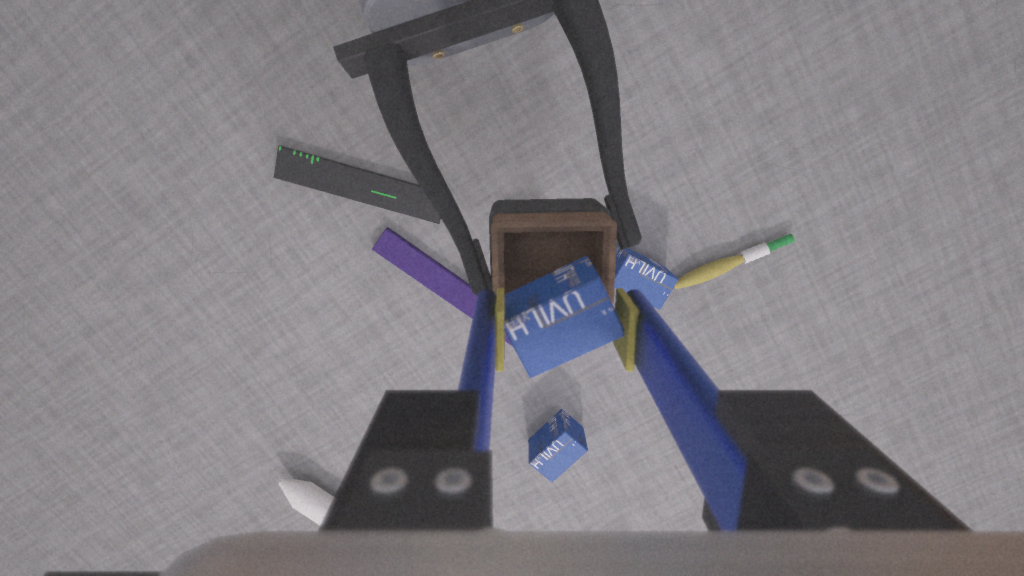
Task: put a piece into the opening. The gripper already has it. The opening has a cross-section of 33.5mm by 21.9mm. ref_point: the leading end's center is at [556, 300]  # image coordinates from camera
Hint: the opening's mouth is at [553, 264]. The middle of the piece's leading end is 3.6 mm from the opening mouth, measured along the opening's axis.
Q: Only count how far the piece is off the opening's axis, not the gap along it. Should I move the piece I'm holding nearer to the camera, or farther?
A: I should move it nearer.
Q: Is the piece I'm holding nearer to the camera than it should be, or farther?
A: It's farther than it should be.
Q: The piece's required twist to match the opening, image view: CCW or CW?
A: CW
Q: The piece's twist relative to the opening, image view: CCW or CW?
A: CCW
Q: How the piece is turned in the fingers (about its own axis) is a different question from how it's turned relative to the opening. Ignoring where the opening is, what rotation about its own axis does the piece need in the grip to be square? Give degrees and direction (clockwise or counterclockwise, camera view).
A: 27° clockwise
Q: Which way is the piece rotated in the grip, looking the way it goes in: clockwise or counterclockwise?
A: counterclockwise
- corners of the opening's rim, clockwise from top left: [503, 233], [604, 231], [602, 294], [504, 296]
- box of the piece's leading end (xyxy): [504, 257, 608, 341]
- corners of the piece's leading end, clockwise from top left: [504, 296], [585, 257], [608, 304], [528, 341]
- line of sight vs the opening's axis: 15 deg
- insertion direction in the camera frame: [0.00, -0.29, 0.96]
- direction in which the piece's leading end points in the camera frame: [0.00, -0.29, 0.96]
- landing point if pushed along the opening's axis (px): [555, 297]
